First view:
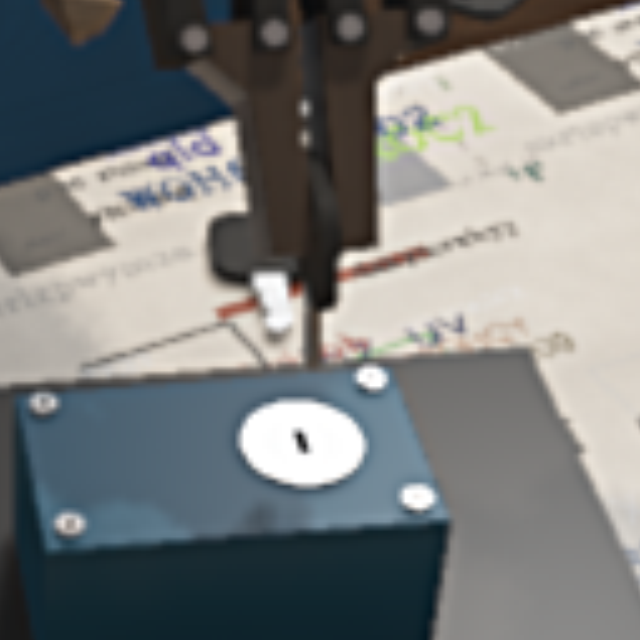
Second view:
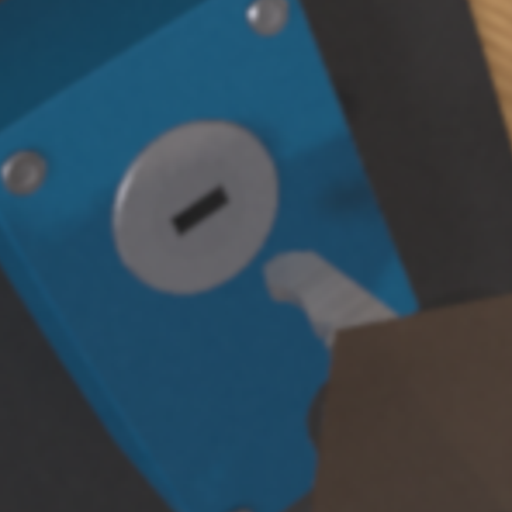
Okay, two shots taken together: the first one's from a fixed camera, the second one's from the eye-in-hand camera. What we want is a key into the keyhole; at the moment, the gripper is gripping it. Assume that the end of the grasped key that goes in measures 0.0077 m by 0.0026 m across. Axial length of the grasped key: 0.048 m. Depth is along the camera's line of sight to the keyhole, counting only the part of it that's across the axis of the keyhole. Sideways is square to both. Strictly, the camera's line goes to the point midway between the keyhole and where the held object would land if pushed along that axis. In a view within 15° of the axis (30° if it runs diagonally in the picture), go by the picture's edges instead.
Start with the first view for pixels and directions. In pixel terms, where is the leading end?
(309,368)
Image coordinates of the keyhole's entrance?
(301,442)
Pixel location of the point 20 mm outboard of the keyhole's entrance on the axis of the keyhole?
(309,367)
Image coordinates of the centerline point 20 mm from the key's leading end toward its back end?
(312,290)
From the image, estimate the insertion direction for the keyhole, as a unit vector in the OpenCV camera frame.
[0.06, 0.80, 0.60]
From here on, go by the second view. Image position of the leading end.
(275,267)
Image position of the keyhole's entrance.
(200,210)
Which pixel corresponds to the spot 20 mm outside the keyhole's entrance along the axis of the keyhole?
(277,269)
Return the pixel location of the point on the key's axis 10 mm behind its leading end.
(322,304)
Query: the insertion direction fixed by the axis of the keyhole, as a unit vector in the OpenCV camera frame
[-0.60, -0.36, 0.71]
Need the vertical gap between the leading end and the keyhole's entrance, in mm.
19.6
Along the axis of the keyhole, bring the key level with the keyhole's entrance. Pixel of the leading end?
(200,209)
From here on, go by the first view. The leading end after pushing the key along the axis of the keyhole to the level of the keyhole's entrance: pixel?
(302,442)
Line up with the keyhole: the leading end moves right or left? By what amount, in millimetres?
0.1 mm left
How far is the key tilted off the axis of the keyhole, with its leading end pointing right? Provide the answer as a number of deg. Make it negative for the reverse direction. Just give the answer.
2
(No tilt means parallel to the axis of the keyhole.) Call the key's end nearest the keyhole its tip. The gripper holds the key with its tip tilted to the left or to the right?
The tip is tilted to the right.
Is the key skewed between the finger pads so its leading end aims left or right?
right
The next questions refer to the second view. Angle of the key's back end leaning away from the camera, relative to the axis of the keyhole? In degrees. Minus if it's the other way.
3
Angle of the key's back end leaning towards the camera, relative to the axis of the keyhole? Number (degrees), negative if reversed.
-3
